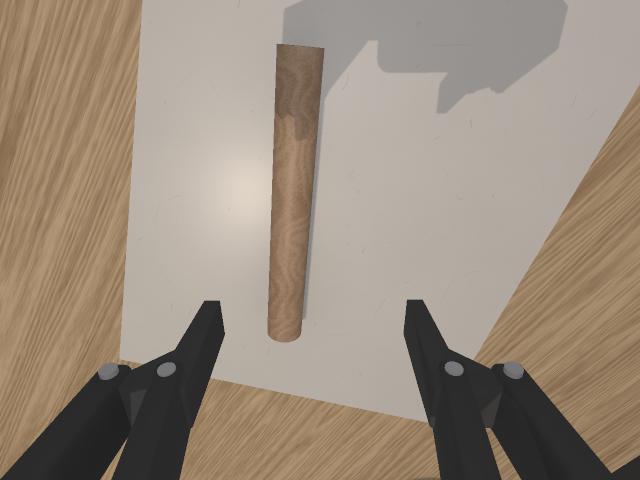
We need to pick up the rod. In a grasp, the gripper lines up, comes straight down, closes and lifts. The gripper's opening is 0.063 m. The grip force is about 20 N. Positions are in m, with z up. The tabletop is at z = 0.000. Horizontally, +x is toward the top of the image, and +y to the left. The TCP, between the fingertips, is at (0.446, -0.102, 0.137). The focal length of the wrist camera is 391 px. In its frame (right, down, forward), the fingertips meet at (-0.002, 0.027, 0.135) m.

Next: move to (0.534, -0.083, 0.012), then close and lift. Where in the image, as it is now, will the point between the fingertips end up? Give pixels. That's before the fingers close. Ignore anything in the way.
(281, 36)

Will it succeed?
Yes

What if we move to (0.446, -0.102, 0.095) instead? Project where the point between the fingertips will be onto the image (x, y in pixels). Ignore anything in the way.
(315, 257)

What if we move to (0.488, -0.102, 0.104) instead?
(314, 171)

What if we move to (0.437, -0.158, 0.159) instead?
(496, 387)

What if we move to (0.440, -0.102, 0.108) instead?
(315, 285)
